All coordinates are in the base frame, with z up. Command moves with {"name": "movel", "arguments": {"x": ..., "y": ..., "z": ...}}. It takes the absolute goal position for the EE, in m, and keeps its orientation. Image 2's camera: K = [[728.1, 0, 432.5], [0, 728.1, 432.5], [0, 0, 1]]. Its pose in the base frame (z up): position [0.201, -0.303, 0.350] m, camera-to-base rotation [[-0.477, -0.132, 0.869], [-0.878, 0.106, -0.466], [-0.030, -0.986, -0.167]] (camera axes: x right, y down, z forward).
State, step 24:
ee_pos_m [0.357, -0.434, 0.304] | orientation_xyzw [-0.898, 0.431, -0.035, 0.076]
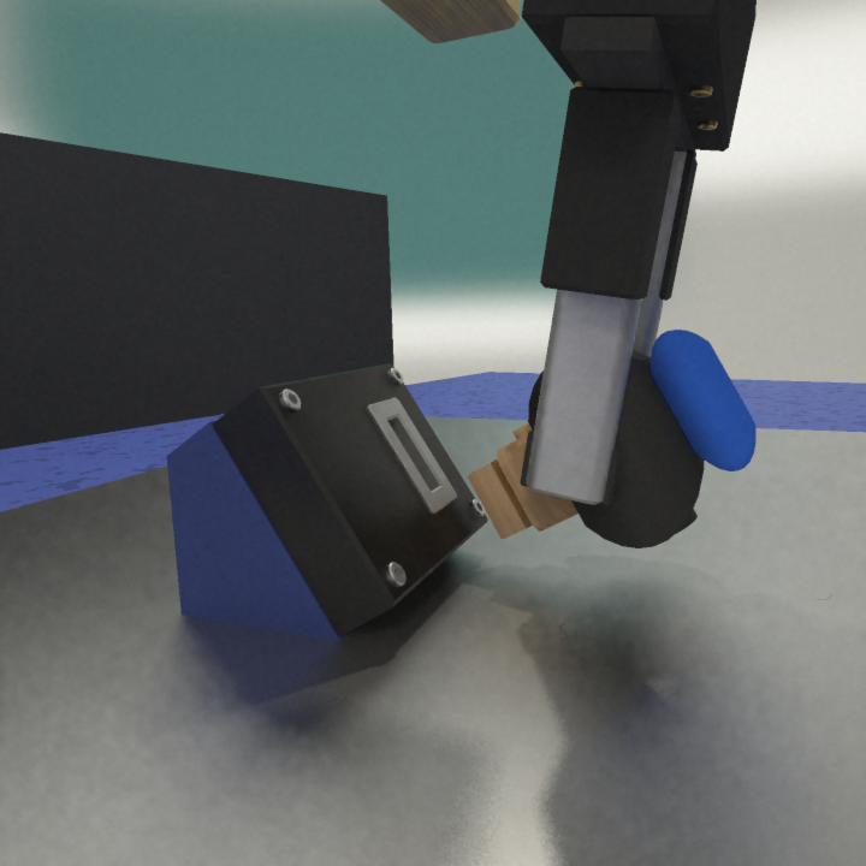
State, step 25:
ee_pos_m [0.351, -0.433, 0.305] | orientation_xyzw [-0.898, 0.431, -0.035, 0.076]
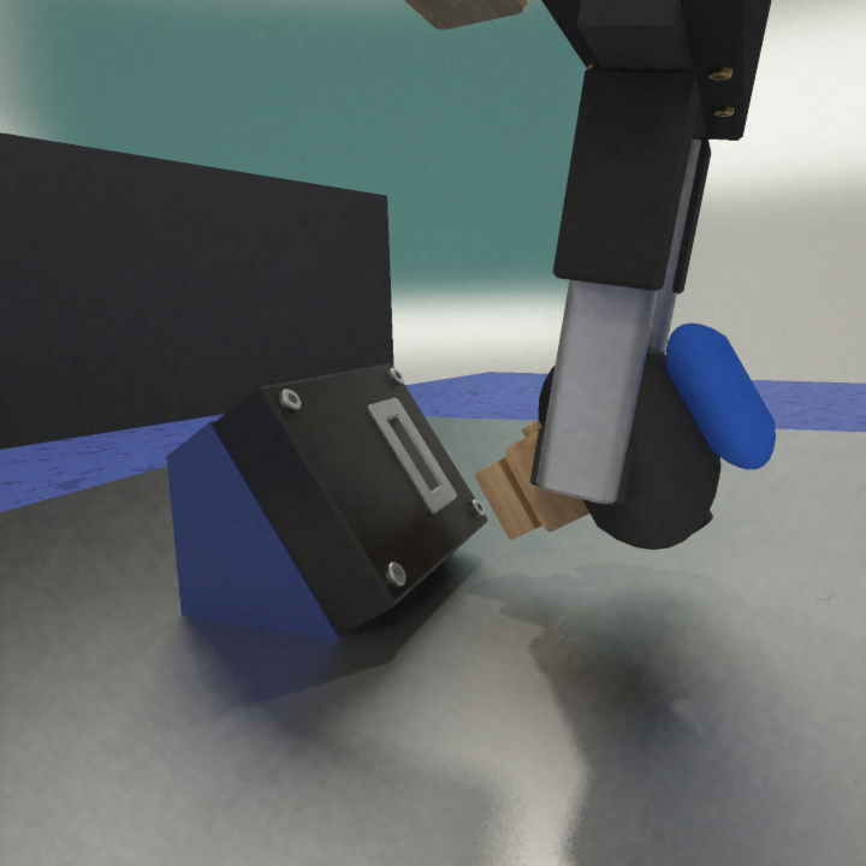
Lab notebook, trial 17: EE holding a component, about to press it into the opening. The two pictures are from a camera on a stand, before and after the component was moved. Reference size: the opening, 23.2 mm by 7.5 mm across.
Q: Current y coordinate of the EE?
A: -0.433
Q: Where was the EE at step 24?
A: [0.357, -0.434, 0.304]
